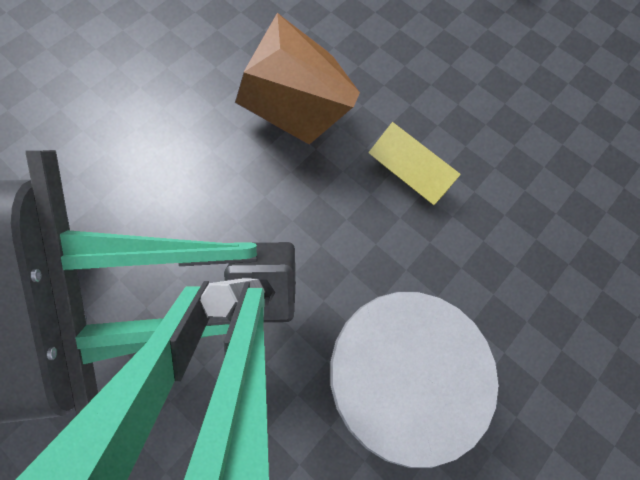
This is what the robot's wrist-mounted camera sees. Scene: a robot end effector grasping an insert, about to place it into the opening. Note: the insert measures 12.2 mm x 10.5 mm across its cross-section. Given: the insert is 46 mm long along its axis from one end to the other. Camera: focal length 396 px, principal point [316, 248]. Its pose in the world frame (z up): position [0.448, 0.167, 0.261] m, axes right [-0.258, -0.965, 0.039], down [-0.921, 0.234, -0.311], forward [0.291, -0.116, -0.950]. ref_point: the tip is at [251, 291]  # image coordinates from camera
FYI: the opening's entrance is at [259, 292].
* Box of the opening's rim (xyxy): [244, 279, 274, 305]
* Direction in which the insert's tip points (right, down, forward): [0.06, 0.04, 1.00]
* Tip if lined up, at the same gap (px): [257, 299]
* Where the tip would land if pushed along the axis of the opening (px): [253, 284]

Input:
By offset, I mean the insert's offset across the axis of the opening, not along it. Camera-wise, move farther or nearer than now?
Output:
Farther

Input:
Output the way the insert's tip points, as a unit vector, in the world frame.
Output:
[0.24, -0.16, -0.96]

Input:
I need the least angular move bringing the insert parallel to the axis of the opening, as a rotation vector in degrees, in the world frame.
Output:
[0, -18, 3]

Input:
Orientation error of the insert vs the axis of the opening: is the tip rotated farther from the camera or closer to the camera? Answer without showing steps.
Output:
Farther

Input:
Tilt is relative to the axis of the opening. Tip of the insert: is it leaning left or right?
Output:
Right.

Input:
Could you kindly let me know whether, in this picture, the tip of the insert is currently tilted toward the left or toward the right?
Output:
The tip is tilted toward the right.

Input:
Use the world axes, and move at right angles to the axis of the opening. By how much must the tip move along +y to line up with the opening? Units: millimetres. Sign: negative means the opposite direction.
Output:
-1.8

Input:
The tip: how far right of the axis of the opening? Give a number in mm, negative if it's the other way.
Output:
-3.8
